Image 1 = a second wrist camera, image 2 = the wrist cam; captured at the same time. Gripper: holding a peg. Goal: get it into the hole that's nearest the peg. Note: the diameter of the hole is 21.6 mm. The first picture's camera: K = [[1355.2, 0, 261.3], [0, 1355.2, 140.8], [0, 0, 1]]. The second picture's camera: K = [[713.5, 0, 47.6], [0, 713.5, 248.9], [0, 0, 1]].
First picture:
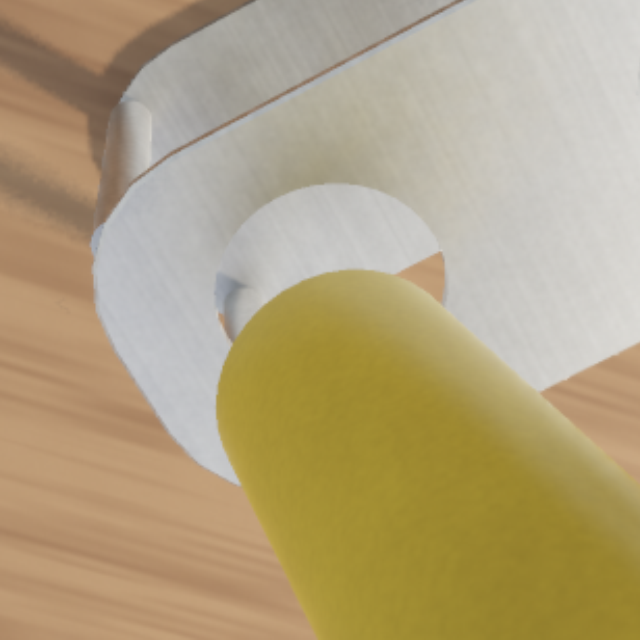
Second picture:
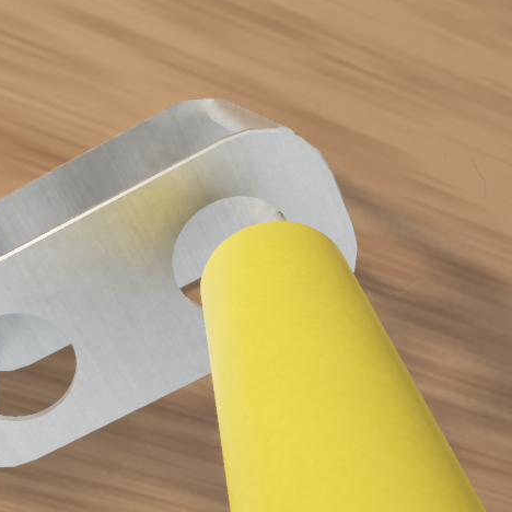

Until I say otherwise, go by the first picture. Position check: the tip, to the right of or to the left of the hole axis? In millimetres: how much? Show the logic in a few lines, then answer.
Tip at (337, 385), hole at (331, 292)
Gap along the axis ≈ 14.4 mm
Pushed straight in, it lands at (319, 307)
Its miss has a component of 14.7 px left
Scale that way ≈ 10.83 px/mm
Offset = 14.7 / 10.83 = 1.4 mm
So: 1.4 mm left

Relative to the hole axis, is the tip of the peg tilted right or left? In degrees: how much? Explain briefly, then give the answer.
Tip at (337, 385)
30 mm back along its center line: (480, 574)
If it were straight, that would be at (391, 629)
The difference has a component of 98.9 px right
At about 16.25 px/mm, that's 98.9 / 16.25 = 6.1 mm
Its rear end leans asin(6.1 / 30) = 12° that way, so its tip points left
So: 12° left

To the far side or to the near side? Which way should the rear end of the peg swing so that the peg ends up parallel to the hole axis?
far side

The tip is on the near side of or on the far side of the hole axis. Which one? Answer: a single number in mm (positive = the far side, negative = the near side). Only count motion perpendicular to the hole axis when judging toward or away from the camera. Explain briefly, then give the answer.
The first picture: tip at (337, 385), hole at (331, 292)
The second picture: tip at (271, 280), hole at (234, 257)
Let g be the gap along the axis, d the offset away from the first picture's camera, and s the offset to the right in the first picture
s ≈ -1.4 mm
In the first picture it looks 7.5 mm out along the axis: 0.45 g + 0.89 d + 0.01 s = 7.5
In the second picture it looks 6.2 mm out along the axis: 0.45 g - 0.77 d - 0.45 s = 6.2
Solving: g = 14.4 mm, d = 1.2 mm
So: 1.2

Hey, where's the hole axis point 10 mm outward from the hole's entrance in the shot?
(344, 344)

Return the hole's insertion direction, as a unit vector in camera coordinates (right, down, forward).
[-0.06, -0.33, 0.94]

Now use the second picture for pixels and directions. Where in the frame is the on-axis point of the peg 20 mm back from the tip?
(296, 354)

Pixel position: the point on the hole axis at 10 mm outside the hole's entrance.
(254, 278)

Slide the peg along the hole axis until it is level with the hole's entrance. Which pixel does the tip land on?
(241, 249)

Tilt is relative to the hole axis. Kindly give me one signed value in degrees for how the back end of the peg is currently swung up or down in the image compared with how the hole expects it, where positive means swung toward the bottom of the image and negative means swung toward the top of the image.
+6°

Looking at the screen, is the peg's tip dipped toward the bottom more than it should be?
No

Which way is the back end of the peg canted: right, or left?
It's canted left.

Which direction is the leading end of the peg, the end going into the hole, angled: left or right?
right
